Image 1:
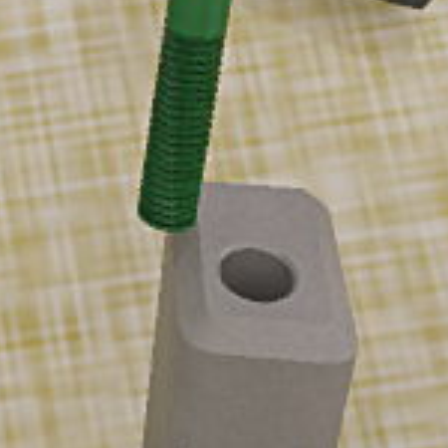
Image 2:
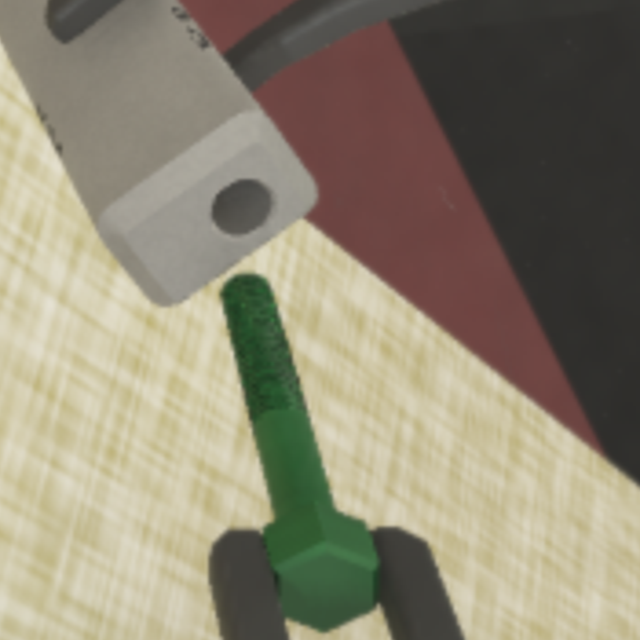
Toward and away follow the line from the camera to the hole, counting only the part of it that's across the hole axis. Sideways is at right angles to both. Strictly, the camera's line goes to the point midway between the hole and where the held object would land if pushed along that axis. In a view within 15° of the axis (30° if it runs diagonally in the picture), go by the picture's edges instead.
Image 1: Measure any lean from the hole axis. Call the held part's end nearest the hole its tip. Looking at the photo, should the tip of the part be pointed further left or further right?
It should be pointed further right.
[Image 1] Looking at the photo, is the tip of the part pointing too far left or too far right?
It's pointing too far left.
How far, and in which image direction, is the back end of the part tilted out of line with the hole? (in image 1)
2° to the right
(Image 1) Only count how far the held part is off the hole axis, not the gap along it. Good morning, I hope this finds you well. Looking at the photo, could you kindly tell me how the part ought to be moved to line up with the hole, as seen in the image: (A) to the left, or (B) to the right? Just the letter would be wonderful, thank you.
B
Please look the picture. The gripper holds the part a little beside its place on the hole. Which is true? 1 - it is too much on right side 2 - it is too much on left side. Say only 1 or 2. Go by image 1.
2
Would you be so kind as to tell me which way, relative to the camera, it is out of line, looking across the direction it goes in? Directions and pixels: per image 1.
Away from the camera
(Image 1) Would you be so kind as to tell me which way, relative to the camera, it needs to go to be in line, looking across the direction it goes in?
Toward the camera
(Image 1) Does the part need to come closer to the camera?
Yes.
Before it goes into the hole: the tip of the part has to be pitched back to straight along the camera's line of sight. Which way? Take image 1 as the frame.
Away from the lens
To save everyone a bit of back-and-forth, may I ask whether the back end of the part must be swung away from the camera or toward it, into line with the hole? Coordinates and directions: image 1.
Toward
